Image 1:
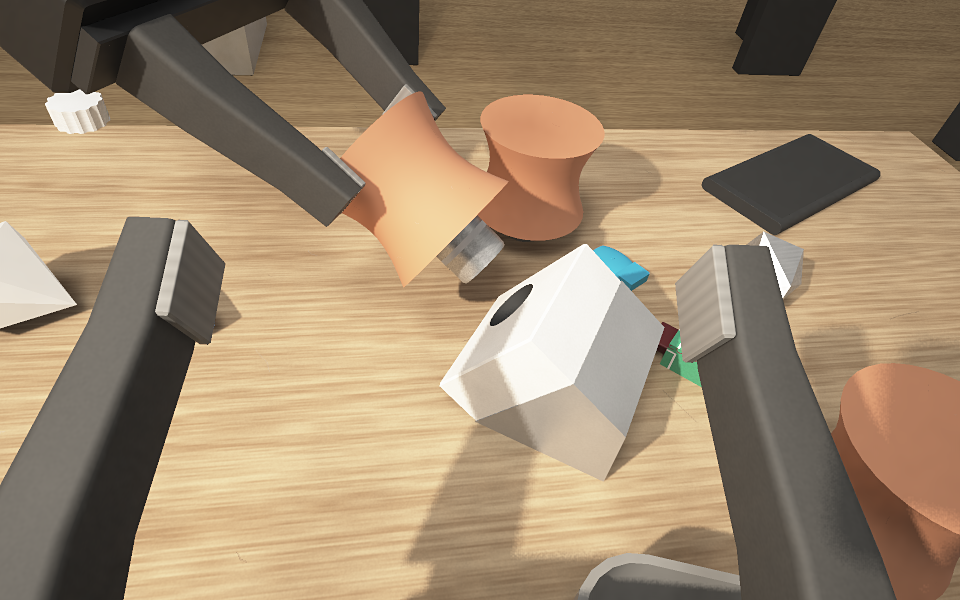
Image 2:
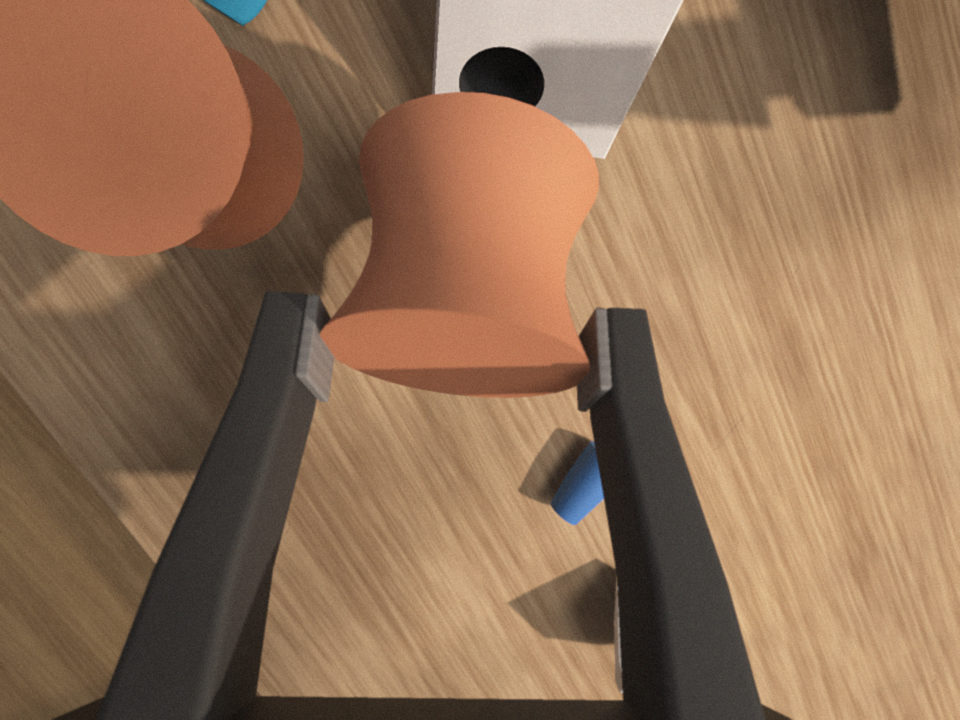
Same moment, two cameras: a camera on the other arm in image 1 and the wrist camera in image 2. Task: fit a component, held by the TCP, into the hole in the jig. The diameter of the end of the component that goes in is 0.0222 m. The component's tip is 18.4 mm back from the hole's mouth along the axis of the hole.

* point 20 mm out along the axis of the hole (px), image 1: (475, 268)
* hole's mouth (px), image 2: (501, 86)

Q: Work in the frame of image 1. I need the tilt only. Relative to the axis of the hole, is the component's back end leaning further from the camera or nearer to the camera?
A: further
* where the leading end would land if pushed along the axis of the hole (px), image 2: (489, 78)
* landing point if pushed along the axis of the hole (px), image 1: (517, 297)
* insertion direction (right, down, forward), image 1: [0.69, 0.70, 0.20]

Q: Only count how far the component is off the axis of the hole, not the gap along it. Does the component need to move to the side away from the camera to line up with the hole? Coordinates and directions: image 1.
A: No

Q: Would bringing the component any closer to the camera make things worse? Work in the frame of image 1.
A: No
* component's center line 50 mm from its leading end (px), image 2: (461, 318)

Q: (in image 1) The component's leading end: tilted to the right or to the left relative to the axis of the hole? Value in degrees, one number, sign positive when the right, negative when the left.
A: 1

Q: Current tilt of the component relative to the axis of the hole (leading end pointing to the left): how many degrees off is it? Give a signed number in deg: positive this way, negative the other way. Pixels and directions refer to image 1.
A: -1
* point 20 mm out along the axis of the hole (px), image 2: (497, 145)
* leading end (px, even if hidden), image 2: (485, 133)
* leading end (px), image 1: (484, 264)
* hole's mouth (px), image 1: (511, 304)
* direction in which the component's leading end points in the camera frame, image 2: [0.11, -0.95, 0.30]
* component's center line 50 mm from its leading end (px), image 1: (390, 169)

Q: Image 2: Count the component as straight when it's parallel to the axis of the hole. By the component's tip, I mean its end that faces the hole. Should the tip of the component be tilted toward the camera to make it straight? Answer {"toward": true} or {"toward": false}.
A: {"toward": false}

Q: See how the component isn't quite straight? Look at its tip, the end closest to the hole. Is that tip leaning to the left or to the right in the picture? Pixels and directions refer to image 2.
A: Right

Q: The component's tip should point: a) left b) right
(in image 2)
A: a

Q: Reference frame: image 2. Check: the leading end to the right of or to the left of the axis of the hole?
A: left

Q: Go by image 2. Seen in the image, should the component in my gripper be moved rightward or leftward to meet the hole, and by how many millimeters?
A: Rightward, 3.4 mm
